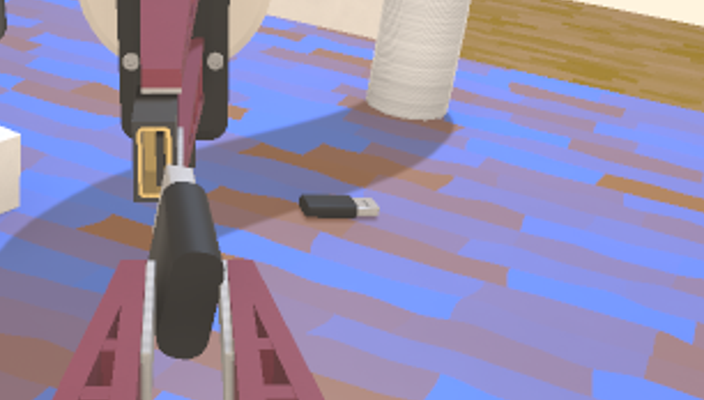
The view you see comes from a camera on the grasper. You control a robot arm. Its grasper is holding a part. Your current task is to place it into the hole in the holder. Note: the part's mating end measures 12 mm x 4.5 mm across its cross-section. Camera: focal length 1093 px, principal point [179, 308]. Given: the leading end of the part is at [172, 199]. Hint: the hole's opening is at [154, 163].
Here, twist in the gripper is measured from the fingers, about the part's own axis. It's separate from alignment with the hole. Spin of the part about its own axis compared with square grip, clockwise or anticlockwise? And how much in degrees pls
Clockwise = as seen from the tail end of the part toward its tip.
Clockwise, 12°
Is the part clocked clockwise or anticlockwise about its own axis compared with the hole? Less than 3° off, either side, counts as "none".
Clockwise
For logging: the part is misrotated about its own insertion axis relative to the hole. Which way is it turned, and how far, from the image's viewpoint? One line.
clockwise 12 degrees
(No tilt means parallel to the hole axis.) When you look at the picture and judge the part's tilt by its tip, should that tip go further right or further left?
The tip should go further right.
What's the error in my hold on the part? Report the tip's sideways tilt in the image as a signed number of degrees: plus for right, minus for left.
-5°
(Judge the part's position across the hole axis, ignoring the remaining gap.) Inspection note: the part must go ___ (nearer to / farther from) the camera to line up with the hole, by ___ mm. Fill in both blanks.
Farther from, 2 mm
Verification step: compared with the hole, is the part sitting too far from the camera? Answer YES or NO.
NO
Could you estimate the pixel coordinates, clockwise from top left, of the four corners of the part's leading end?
[166, 163], [193, 168], [178, 234], [152, 230]
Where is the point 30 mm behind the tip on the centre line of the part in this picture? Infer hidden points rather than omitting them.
[186, 281]
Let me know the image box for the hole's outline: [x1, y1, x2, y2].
[140, 130, 168, 194]
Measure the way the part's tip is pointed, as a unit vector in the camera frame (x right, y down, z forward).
[-0.07, -0.47, 0.88]
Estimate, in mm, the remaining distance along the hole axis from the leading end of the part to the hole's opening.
21 mm
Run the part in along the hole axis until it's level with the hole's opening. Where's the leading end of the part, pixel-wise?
[174, 155]
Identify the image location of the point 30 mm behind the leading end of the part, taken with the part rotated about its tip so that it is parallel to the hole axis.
[168, 281]
